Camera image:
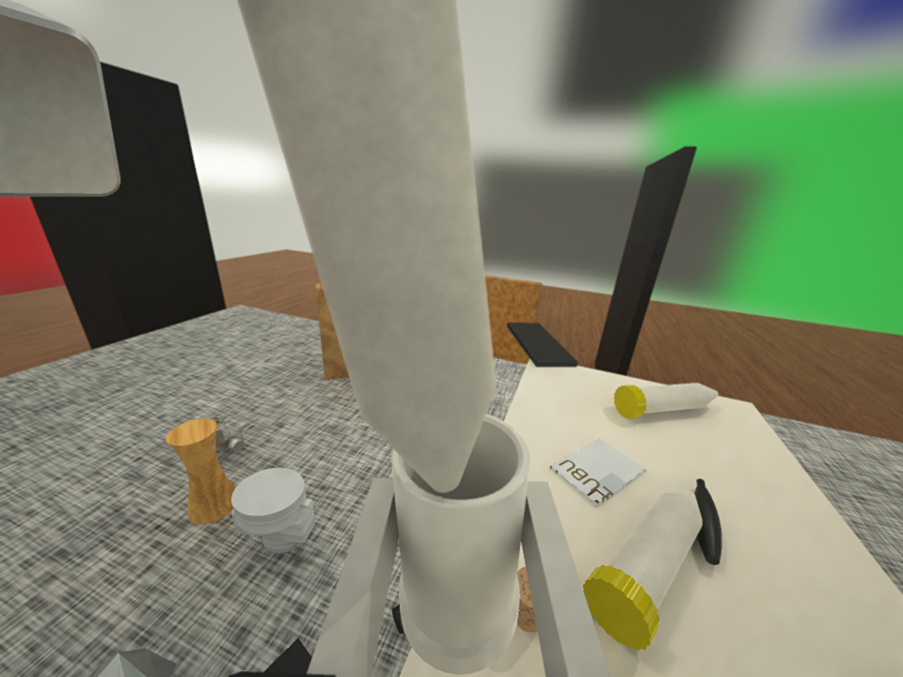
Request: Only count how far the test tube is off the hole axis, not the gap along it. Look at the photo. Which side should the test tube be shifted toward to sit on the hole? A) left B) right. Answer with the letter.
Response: B

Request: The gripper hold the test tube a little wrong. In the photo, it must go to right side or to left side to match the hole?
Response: Right side

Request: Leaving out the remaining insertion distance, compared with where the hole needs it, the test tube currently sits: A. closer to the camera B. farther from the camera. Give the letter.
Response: A

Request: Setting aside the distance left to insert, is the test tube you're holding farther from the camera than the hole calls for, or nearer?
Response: Nearer

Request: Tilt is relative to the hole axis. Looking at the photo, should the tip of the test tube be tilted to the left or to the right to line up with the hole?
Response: To the left.

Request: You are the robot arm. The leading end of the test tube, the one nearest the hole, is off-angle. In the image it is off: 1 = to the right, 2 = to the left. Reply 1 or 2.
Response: 1
